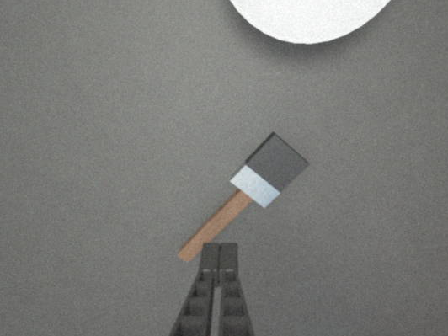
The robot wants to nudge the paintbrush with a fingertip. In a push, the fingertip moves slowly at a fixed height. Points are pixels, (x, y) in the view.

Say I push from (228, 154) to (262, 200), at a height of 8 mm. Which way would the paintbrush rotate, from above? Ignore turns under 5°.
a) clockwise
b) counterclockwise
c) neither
a
